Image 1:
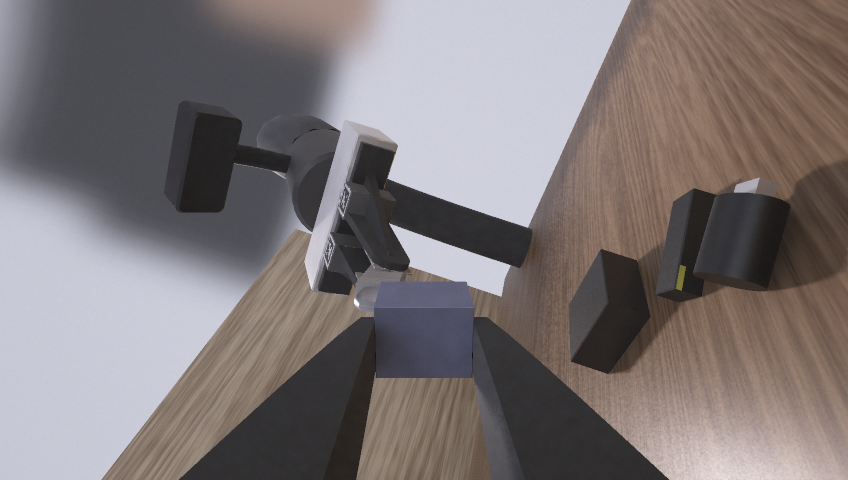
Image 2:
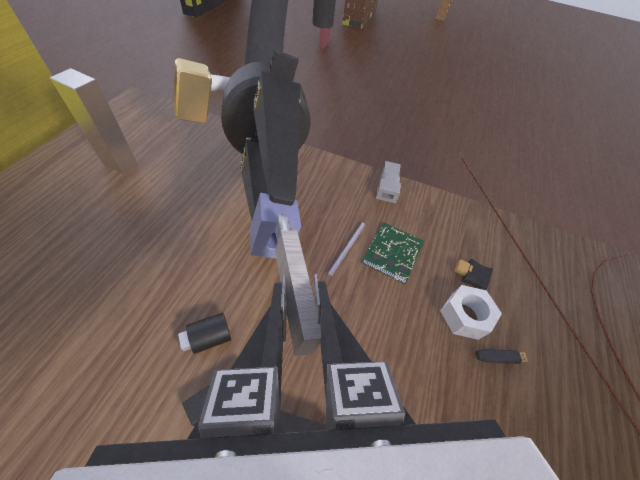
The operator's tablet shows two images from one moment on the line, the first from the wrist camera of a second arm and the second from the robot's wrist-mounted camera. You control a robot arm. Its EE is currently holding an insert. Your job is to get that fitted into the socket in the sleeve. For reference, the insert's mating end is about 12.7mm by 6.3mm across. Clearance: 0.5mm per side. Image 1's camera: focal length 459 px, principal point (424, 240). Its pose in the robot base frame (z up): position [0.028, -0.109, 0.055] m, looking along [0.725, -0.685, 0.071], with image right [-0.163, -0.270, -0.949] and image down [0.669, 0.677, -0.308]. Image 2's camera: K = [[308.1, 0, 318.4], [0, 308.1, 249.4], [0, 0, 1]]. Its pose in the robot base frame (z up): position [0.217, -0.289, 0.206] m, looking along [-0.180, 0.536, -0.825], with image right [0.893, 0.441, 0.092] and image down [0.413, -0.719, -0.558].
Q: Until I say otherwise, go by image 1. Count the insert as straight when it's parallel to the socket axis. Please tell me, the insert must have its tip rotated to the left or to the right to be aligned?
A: To the right.
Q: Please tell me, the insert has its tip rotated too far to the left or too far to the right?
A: Too far to the left.
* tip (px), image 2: (280, 218)
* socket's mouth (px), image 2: (275, 241)
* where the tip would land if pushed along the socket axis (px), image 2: (280, 217)
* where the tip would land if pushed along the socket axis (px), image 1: (368, 307)
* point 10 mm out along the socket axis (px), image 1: (424, 302)
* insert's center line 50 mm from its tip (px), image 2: (298, 299)
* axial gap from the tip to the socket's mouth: 1.1 mm
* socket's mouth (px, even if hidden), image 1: (424, 312)
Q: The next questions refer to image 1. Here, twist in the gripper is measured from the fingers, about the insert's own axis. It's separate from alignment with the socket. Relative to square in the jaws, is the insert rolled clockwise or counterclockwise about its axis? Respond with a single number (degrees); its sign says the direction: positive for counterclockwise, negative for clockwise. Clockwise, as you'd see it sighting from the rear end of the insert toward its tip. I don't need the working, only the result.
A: -15
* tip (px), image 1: (369, 306)
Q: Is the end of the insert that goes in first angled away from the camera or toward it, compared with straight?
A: toward
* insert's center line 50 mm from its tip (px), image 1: (386, 276)
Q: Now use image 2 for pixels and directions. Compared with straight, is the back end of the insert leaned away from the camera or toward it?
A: Away from the camera
